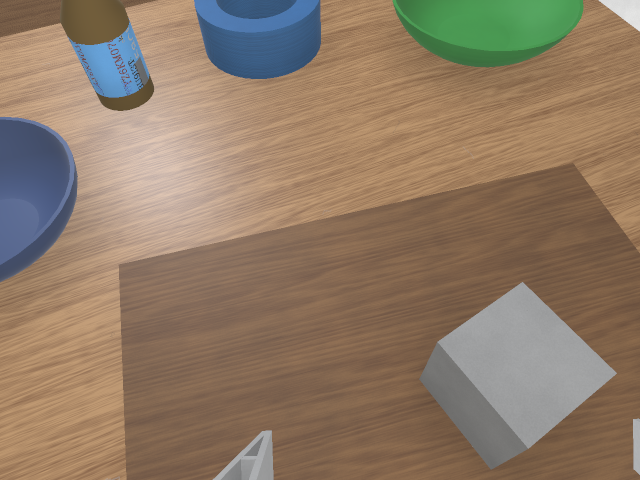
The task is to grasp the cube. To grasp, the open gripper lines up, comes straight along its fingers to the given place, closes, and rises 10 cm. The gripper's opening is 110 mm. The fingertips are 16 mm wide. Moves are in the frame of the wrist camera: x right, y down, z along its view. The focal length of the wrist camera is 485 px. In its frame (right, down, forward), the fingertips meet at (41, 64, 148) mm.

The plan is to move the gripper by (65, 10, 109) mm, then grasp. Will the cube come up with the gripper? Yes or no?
Yes
